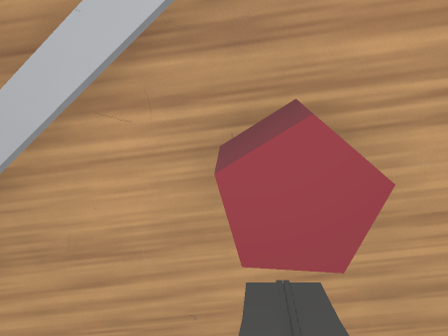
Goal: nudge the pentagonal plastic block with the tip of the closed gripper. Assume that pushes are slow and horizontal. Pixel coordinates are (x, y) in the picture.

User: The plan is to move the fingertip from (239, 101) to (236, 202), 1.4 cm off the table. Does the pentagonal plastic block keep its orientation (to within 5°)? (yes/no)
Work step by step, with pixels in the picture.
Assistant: In the picture, it goes mostly down.
The center of mass is at (293, 186). Projected to the push's height, it's at (291, 181).
The push's line passes left of the center of mass.
Pushing down, left of the center of mass, turns it counterclockwise.
Answer: no
